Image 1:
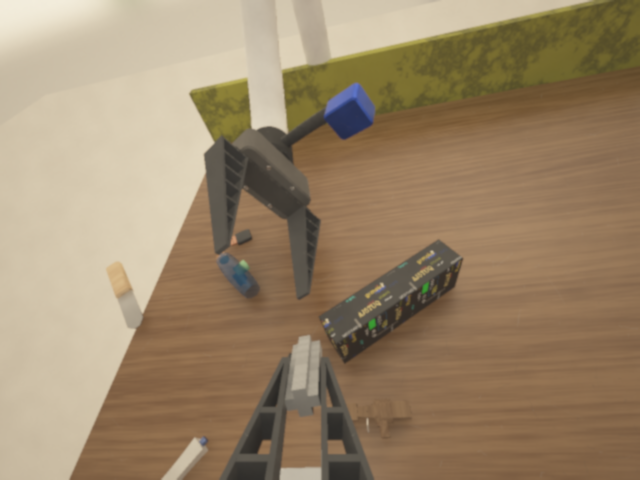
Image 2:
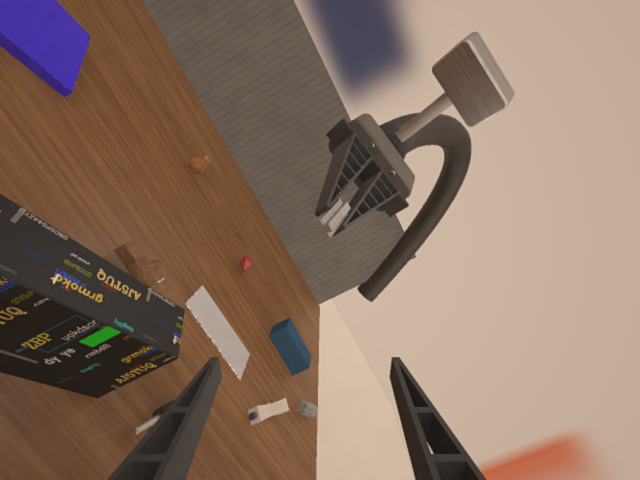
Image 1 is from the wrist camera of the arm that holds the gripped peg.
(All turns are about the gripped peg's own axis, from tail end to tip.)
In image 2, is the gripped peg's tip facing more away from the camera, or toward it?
Toward
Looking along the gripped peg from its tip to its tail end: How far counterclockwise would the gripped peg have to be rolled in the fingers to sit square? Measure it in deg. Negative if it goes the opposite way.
13
